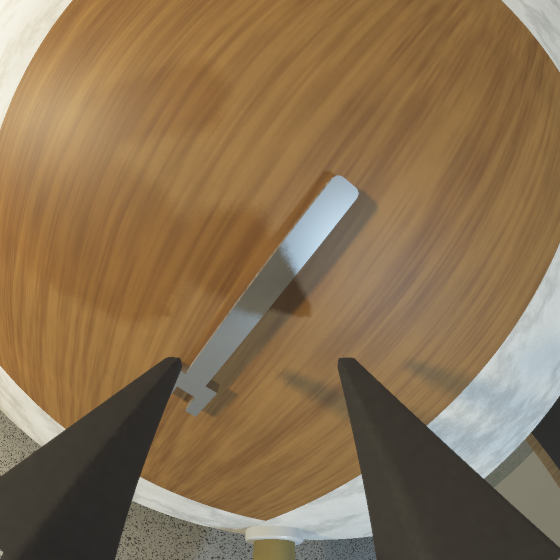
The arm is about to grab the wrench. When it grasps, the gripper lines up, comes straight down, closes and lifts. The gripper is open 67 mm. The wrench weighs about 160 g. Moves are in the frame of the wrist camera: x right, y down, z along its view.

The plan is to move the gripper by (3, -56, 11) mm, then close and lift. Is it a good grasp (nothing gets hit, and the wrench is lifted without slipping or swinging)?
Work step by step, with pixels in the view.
Open fingertips: (195, 236) and (340, 231)
Their height above the table: 4 mm
Way in: clear.
The fingers overlap it by 4 mm from their tips.
Width at the pads: 18 mm
Once gripped, the pads press on it about 25° from head-on.
Weight: about 160 g
Center of mass: (234, 328), 61 mm horizontally from the middle of where it's gripped
That's more twist than the pads can resist.
Answer: No.
